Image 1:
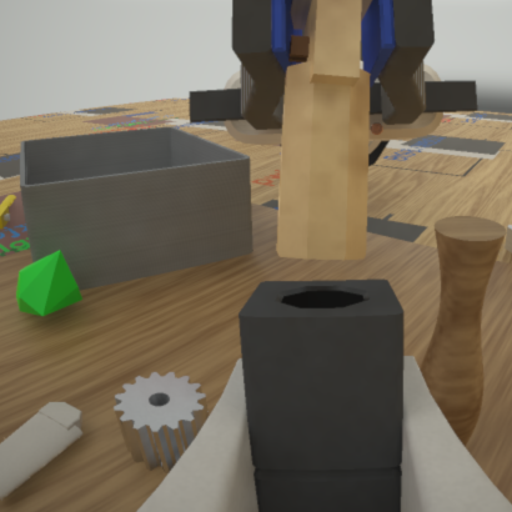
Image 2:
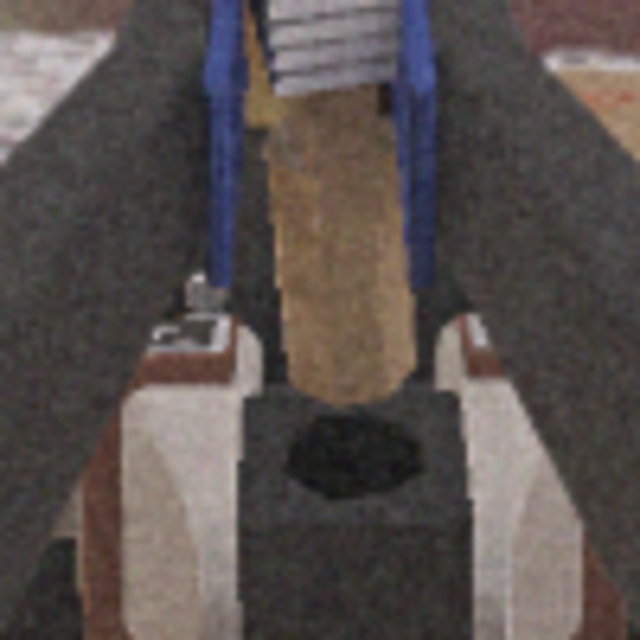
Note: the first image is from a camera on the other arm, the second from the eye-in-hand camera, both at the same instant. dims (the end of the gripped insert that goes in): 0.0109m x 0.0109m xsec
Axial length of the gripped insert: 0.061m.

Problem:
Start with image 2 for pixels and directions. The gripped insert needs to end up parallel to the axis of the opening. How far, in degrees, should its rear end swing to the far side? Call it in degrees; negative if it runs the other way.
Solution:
7
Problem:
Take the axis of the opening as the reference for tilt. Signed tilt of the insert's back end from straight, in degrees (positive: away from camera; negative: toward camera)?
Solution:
-7°
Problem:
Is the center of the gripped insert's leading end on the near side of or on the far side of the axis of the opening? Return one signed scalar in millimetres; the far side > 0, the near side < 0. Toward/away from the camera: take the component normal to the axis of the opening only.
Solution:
4.6
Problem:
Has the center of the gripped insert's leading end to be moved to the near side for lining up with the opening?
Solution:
Yes
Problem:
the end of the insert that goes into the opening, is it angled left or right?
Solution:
right
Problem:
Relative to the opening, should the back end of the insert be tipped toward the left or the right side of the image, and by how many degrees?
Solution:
Toward the right side, 3 degrees
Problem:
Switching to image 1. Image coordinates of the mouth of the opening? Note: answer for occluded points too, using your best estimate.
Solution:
[322, 296]
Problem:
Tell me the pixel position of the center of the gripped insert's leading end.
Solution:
[320, 257]
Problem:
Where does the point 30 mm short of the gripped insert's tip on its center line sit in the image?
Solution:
[328, 36]
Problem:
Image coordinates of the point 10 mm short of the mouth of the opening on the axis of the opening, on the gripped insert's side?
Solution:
[320, 225]
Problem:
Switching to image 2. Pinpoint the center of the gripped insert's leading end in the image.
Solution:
[351, 364]
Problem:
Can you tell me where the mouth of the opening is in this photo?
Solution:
[352, 454]
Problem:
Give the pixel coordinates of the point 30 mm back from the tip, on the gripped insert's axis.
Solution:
[327, 79]
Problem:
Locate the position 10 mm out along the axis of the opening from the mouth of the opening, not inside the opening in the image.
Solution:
[350, 356]
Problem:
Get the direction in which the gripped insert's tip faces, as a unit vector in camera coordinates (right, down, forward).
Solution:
[0.07, 0.89, 0.45]
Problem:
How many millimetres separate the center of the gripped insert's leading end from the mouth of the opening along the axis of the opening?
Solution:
6.3 mm
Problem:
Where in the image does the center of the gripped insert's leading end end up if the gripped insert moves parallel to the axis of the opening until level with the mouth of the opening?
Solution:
[352, 425]
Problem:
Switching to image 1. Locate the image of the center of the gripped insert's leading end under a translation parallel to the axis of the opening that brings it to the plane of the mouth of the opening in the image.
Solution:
[321, 304]
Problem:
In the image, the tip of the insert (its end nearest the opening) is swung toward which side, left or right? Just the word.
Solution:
left
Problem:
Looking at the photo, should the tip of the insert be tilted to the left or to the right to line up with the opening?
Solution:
To the right.
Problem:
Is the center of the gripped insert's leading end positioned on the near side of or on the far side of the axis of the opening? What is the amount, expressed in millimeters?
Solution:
Near side, 4.5 mm
